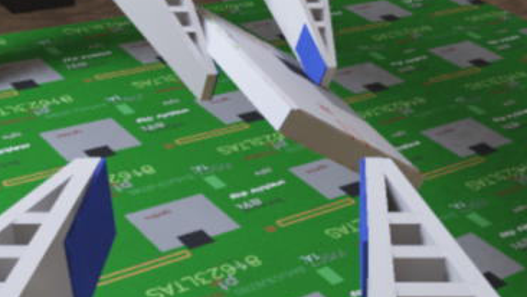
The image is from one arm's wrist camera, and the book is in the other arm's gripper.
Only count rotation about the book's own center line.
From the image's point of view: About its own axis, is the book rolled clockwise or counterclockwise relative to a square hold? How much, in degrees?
clockwise, 28.4°
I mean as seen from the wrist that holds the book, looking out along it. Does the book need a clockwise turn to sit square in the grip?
yes
